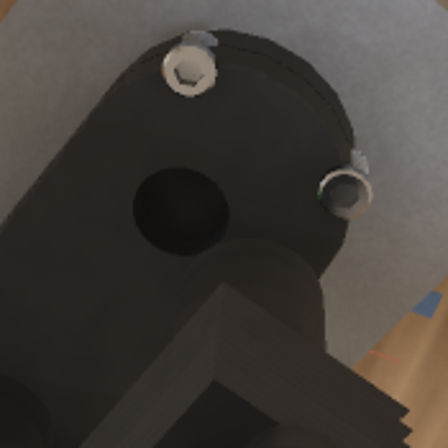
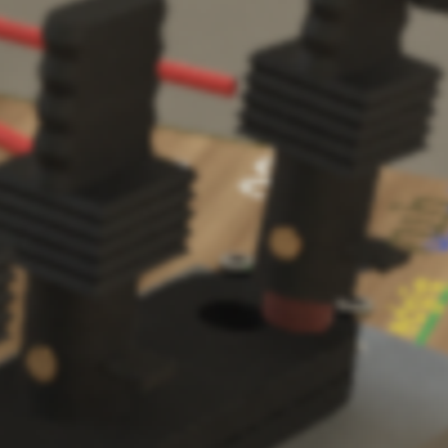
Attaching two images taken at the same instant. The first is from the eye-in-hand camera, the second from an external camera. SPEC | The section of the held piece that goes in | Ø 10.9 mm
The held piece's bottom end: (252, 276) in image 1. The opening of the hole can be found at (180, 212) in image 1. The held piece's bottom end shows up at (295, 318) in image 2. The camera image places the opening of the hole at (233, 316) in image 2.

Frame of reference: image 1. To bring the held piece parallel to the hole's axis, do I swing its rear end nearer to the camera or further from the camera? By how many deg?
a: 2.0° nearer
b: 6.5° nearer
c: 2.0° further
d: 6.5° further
c
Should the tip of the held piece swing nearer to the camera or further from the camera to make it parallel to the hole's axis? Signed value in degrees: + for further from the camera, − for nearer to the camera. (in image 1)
-2.0
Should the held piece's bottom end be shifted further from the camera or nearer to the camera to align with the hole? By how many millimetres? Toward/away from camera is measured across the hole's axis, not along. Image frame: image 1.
Nearer, 4 mm
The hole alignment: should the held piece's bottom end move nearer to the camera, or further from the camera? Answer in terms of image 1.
Nearer
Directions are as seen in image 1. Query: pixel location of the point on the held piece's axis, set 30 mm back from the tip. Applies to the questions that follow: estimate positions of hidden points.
(240, 428)
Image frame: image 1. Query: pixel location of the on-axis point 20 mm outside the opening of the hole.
(147, 295)
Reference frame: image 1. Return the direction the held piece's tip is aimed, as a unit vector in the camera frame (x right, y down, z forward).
[0.05, -0.37, 0.93]
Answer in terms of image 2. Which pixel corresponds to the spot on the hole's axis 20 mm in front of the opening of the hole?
(246, 200)
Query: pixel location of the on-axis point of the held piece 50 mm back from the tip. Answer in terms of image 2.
(355, 22)
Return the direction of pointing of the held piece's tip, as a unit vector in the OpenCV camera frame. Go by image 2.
[-0.19, 0.92, 0.35]
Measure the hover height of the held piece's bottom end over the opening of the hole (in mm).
3 mm
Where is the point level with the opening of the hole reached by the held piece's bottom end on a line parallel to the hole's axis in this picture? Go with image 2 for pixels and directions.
(293, 336)
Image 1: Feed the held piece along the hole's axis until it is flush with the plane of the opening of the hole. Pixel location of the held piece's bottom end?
(255, 264)
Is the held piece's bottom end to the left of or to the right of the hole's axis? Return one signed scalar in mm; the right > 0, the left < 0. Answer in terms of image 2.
10
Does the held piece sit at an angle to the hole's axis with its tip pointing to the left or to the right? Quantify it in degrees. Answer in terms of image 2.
Left, 4.5°
